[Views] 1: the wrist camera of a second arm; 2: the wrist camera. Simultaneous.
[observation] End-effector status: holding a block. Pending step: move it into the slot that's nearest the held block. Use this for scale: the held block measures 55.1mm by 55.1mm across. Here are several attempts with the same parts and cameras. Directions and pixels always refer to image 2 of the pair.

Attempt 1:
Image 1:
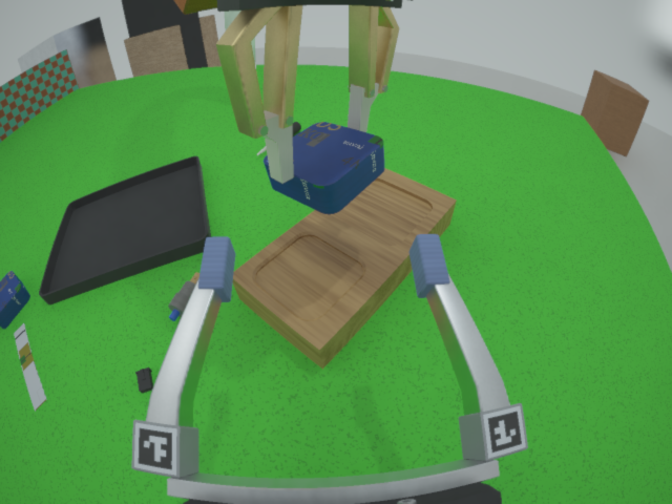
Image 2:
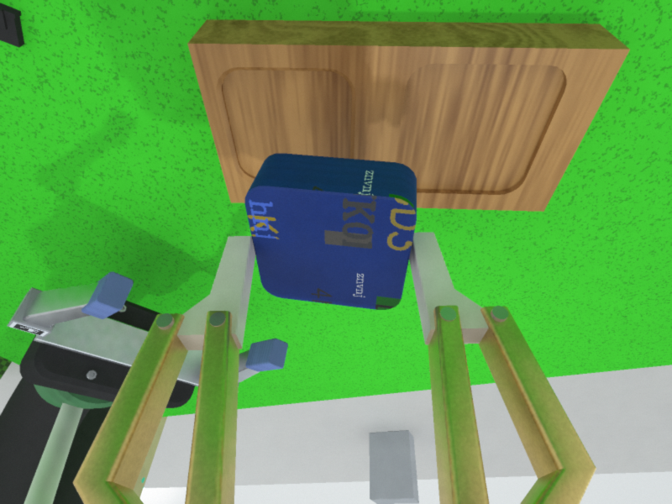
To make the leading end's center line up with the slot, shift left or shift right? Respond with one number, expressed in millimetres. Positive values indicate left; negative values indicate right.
26.4
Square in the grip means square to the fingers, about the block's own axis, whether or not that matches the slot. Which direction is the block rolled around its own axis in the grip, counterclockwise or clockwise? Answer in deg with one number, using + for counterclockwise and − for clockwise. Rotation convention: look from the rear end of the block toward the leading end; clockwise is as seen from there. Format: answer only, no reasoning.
0
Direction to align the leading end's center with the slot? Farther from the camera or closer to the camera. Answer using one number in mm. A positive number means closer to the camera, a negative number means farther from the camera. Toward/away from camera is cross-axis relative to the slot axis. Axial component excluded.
-6.8
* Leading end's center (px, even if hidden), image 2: (337, 219)

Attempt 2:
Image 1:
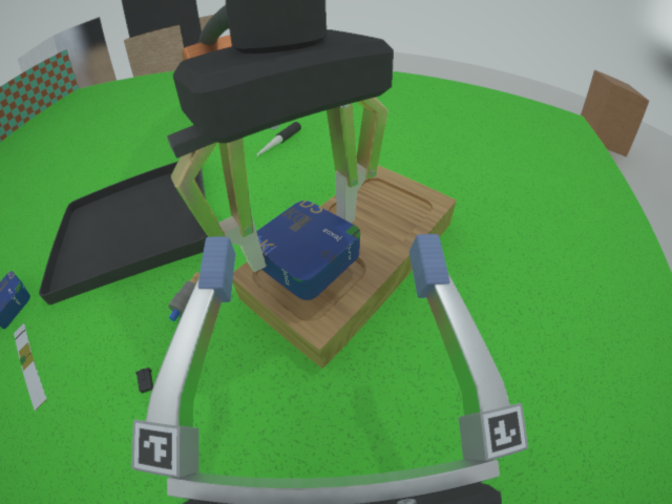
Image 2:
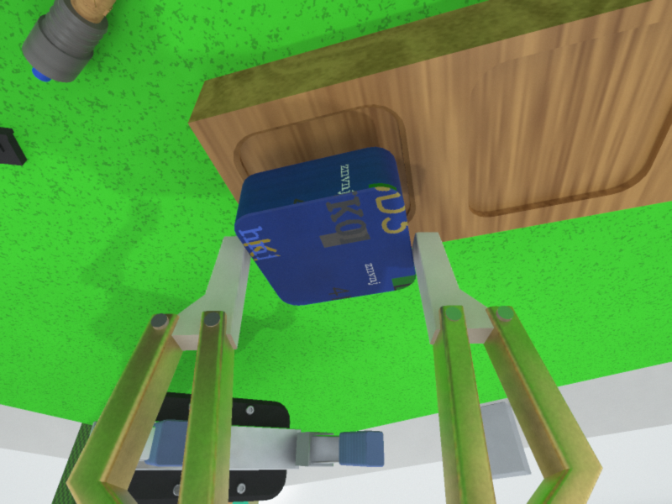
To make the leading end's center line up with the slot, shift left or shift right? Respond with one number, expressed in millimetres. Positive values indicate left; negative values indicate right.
-0.1
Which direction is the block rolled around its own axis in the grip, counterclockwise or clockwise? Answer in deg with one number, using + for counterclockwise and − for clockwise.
14
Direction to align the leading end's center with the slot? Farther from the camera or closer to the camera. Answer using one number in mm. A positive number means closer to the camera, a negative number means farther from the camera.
0.4
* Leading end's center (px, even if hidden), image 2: (331, 216)

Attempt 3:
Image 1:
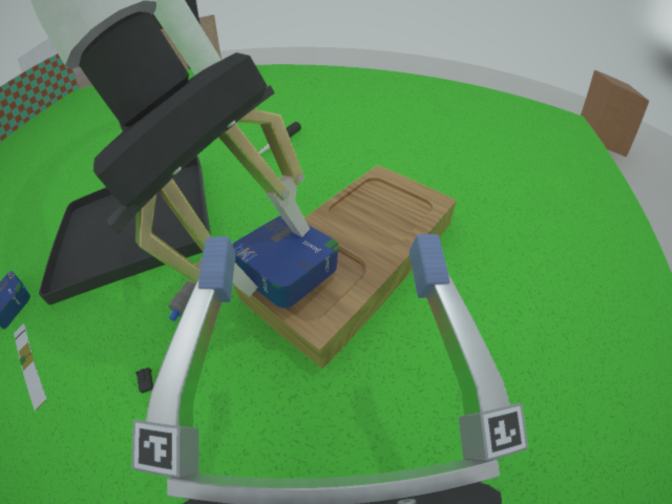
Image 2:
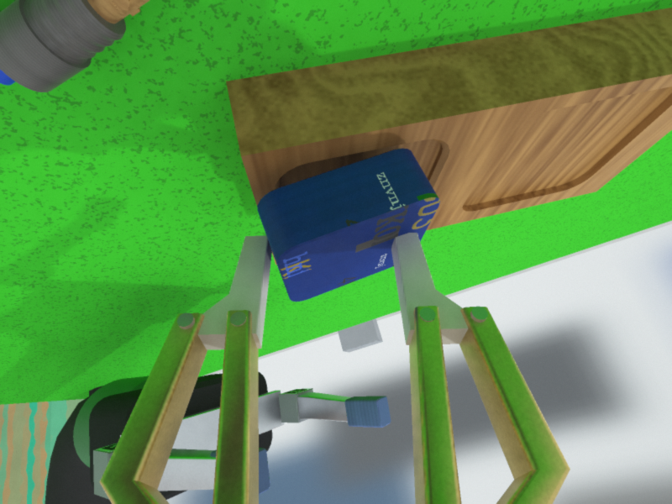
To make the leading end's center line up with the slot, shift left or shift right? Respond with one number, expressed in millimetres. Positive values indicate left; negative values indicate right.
-9.8
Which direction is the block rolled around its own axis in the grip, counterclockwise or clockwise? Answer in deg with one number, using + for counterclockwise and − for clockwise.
-1
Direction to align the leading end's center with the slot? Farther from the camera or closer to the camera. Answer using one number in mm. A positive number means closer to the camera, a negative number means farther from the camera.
-12.0
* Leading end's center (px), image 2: (335, 210)

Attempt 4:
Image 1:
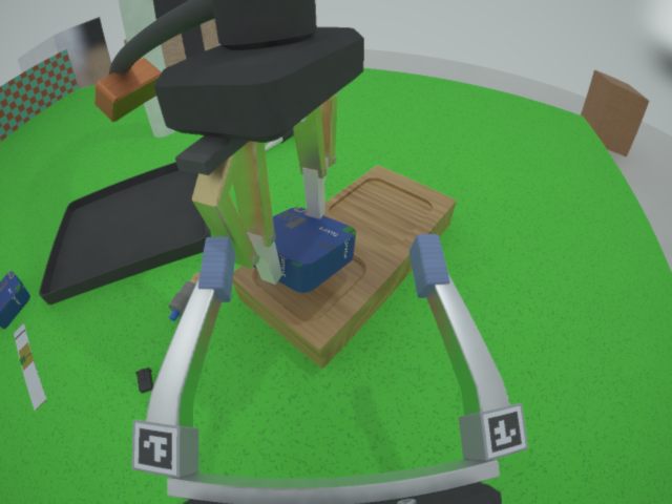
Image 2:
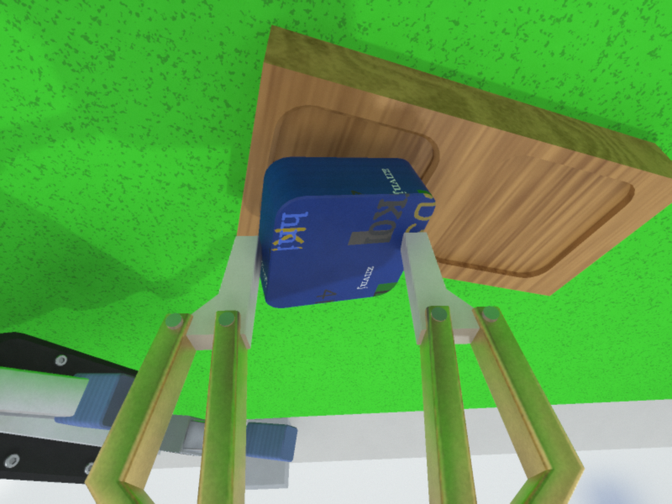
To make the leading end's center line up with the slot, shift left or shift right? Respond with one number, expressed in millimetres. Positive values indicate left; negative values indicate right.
-5.8
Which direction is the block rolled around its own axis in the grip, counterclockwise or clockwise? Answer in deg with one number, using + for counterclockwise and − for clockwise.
-13
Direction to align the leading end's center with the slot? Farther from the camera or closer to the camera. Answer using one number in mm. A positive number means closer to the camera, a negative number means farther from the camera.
-1.8
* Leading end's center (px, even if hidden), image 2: (330, 217)
